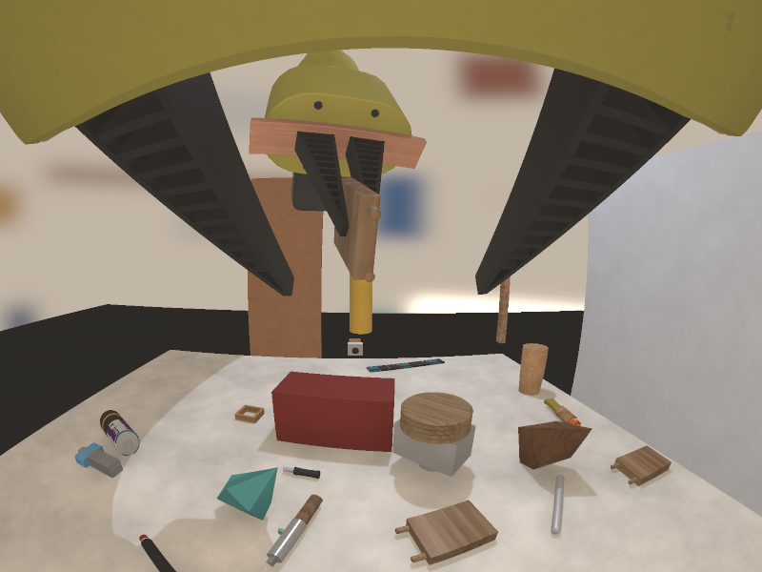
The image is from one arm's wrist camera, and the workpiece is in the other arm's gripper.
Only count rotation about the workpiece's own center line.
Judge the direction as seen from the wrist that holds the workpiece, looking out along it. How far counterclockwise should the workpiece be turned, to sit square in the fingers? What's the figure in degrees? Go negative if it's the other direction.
3.6
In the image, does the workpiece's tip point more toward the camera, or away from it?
toward
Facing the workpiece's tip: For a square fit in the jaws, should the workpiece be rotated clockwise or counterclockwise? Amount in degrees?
clockwise, 3.6°
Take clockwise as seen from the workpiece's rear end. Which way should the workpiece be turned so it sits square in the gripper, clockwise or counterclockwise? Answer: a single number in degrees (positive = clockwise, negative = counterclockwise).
-3.6
